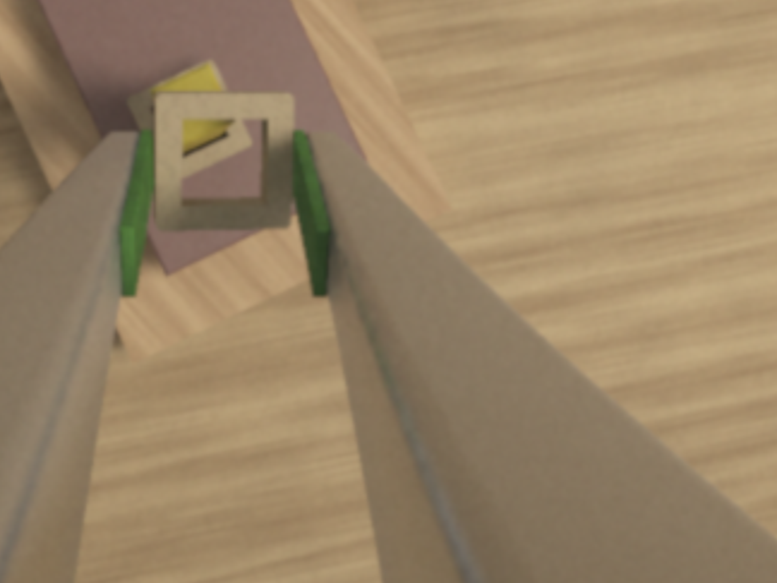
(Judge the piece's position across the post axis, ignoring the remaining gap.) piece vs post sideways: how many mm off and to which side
5 mm, right

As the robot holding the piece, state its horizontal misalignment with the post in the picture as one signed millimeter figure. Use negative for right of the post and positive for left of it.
-5 mm

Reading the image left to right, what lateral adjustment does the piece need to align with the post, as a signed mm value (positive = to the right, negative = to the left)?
-5 mm

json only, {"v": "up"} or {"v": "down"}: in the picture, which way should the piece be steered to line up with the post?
{"v": "up"}

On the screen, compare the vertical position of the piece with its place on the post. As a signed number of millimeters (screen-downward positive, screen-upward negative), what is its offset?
+10 mm

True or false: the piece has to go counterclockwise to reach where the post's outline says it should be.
True.

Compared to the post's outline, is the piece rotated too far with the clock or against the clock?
with

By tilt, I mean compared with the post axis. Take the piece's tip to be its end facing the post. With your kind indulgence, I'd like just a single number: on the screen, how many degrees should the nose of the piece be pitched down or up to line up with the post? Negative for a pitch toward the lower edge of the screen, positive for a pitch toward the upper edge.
-10°

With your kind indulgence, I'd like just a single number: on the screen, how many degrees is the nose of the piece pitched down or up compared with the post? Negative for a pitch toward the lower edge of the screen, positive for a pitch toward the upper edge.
+10°
